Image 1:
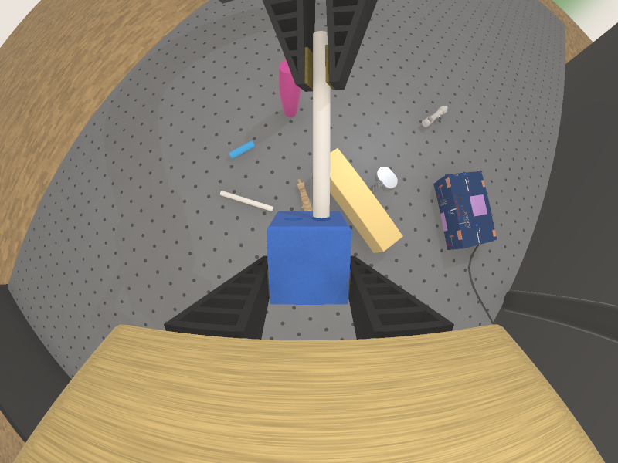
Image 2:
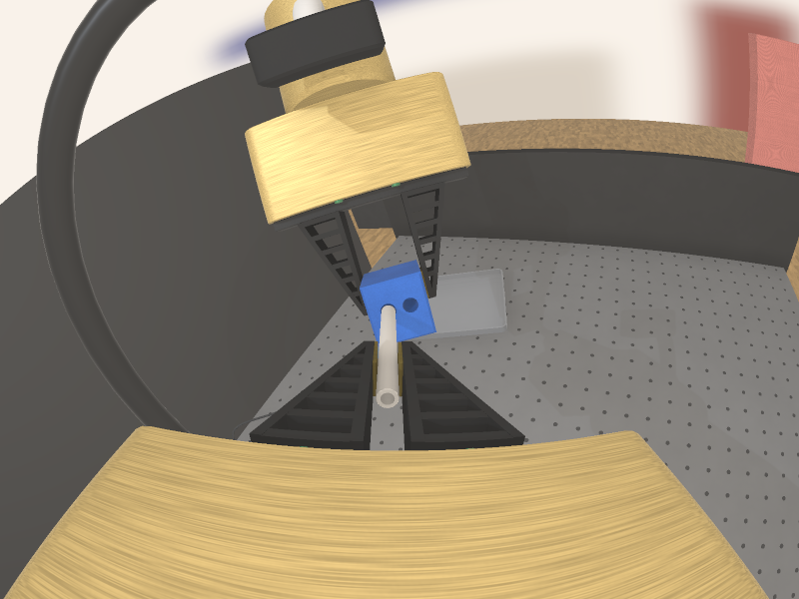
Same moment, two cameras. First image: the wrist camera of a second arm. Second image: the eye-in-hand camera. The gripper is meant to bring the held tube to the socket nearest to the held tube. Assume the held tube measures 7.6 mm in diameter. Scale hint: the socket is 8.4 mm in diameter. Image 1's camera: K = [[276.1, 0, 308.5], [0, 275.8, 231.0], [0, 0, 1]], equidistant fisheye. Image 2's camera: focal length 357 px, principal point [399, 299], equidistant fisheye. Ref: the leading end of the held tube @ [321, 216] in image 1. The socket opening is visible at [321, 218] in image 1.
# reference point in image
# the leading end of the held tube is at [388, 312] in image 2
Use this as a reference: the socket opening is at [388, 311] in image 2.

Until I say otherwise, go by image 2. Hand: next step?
It's lined up and straight, so push it straight in.
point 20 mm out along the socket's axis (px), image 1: [321, 174]
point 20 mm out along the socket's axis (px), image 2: [388, 324]
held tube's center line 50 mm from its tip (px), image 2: [387, 351]
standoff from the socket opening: 1.1 mm
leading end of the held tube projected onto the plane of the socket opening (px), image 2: [388, 311]
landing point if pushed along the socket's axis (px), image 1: [321, 218]
